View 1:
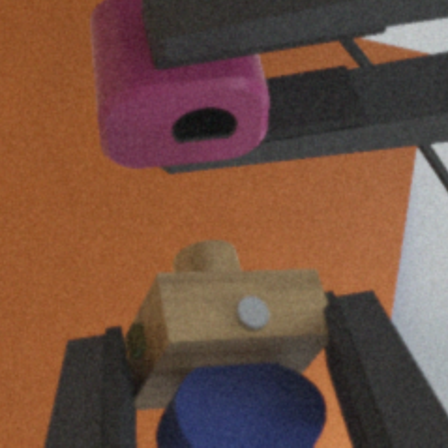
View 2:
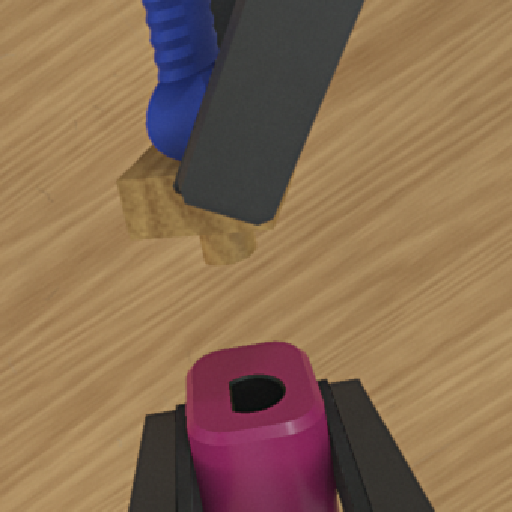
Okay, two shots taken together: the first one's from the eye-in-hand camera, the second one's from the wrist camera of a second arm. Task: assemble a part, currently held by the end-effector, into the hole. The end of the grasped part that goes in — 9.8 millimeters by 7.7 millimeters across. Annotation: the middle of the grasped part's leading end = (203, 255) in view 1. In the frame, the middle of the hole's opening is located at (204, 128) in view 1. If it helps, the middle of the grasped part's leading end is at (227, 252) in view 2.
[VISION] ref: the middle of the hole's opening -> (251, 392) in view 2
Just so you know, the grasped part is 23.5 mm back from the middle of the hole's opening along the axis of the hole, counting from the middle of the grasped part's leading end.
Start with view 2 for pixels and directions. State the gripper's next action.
Swing the part's rear end 3° away from the camera, pivoting on its tip. Turn it 17° counterclockwise, as seen from its rear end. Move the part 3.5 mm toward the camera. Then push it straight in.
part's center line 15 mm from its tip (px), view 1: (225, 352)
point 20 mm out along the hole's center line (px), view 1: (223, 232)
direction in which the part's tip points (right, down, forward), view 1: [-0.17, -0.72, 0.68]
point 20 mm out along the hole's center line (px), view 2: (232, 280)
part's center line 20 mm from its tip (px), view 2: (204, 135)
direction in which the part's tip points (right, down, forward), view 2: [0.19, 0.94, 0.28]
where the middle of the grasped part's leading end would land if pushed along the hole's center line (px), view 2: (249, 381)
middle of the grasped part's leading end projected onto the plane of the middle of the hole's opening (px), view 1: (183, 130)
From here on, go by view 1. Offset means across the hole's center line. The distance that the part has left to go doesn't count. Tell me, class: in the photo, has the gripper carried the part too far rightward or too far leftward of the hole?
It has carried it too far leftward.
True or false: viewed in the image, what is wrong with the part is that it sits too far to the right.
False
